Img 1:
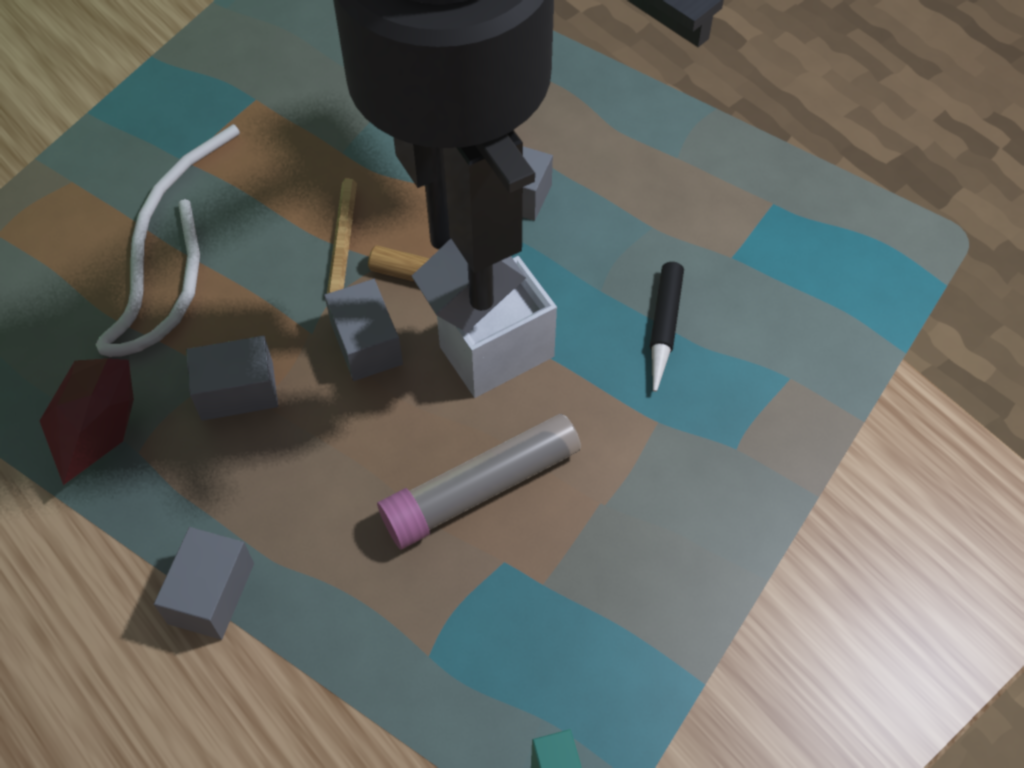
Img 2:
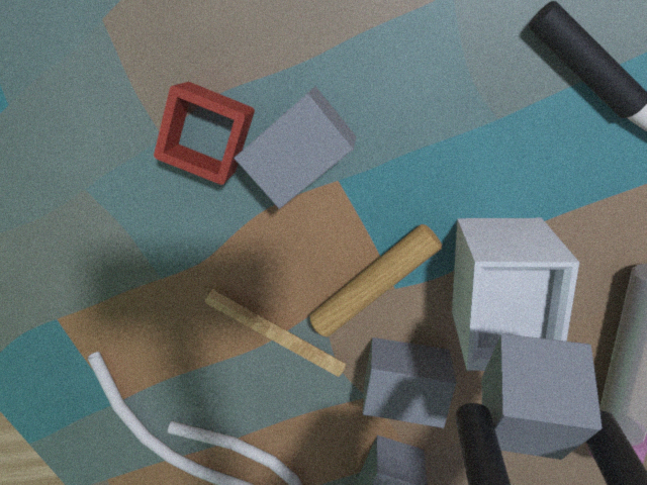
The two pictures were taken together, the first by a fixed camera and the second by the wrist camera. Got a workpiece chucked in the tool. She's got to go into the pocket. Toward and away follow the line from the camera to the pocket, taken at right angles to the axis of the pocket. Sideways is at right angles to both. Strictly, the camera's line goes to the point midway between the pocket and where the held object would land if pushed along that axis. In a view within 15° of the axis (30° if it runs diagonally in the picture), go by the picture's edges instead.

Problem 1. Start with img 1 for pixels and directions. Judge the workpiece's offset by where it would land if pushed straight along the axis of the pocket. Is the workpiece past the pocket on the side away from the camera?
No
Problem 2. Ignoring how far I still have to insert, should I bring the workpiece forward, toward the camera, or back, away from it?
I should bring it back.
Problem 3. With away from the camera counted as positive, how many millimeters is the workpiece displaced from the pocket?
-3.1 mm
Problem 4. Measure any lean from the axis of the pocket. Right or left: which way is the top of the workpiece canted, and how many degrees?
Left, 31 degrees
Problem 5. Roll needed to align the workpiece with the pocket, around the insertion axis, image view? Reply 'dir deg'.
ccw 2
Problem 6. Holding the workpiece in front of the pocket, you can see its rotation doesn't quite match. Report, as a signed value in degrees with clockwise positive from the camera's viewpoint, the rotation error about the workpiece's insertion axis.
+2 degrees
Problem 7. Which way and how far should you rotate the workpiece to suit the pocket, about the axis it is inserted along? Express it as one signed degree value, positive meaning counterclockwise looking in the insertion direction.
+2°
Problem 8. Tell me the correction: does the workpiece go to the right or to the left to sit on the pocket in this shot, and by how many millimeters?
To the right, 5.4 millimeters
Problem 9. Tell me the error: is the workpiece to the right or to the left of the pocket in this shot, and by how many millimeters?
To the left, 5.4 millimeters
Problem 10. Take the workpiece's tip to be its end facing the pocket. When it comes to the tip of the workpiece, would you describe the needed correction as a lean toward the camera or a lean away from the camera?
Toward
